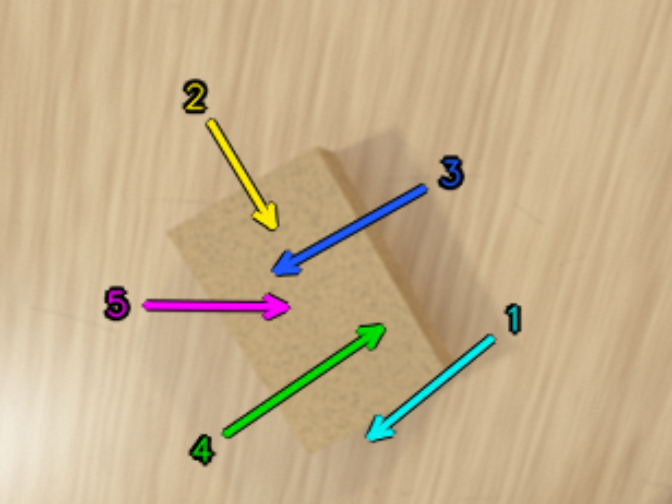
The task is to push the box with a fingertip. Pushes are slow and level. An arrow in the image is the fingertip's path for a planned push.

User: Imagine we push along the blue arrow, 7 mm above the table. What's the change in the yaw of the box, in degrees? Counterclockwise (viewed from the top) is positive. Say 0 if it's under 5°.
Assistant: 40
